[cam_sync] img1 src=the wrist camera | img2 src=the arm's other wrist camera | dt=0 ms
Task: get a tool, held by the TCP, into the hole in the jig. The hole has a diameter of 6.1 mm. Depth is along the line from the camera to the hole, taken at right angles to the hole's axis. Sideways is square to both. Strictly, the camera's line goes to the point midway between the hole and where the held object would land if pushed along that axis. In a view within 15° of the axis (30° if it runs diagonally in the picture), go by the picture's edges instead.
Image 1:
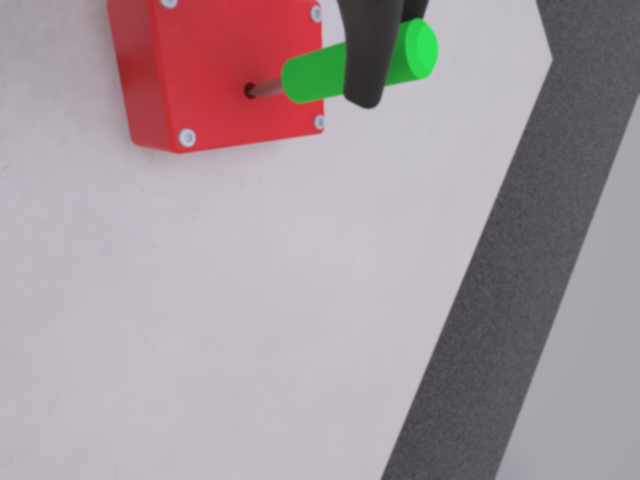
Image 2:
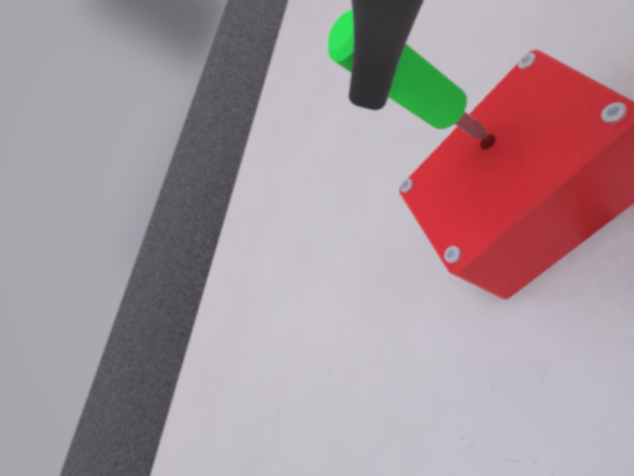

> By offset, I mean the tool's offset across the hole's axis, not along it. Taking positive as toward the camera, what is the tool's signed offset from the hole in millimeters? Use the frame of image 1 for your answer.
+1 mm

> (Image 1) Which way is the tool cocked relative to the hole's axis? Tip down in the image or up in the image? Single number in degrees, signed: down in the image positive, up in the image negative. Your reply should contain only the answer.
+8

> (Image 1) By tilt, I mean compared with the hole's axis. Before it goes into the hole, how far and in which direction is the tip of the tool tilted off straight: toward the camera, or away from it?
2° toward the camera
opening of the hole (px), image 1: (250, 90)
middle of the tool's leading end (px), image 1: (249, 93)
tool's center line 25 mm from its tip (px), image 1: (294, 81)
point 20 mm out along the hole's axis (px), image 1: (284, 90)
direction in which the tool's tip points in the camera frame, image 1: [-0.71, -0.08, 0.70]
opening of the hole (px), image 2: (487, 141)
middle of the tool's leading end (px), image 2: (488, 138)
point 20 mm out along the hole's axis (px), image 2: (455, 114)
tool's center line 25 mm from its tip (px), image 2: (450, 110)
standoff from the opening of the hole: 0 mm
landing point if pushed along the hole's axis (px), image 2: (488, 139)
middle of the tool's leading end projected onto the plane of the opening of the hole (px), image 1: (248, 93)

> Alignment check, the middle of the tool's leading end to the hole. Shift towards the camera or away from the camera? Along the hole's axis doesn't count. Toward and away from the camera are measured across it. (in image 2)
towards

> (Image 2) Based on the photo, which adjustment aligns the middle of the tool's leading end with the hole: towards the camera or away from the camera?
towards
